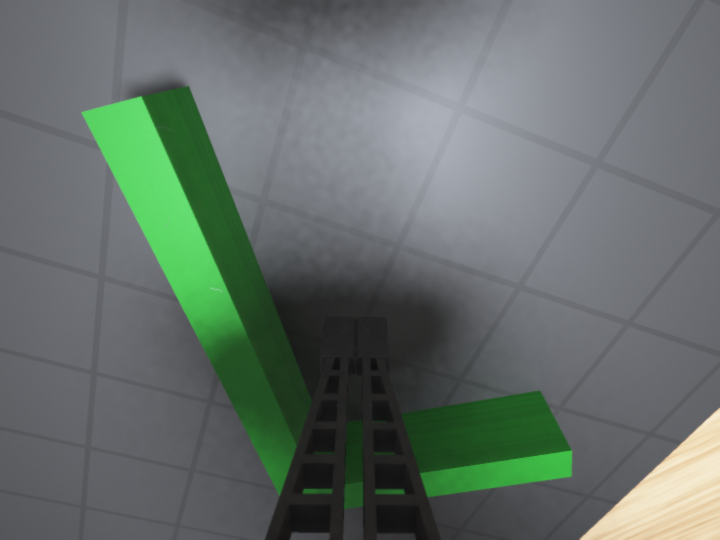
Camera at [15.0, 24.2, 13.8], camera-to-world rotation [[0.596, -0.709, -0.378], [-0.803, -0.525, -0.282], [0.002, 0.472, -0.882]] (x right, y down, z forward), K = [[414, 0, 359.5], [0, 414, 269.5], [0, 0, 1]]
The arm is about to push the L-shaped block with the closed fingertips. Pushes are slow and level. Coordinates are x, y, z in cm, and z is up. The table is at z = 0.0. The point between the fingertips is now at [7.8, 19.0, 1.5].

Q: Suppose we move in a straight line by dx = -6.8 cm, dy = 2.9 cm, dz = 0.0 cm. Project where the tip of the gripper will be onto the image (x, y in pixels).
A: [197, 401]

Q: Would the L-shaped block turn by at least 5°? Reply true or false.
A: true
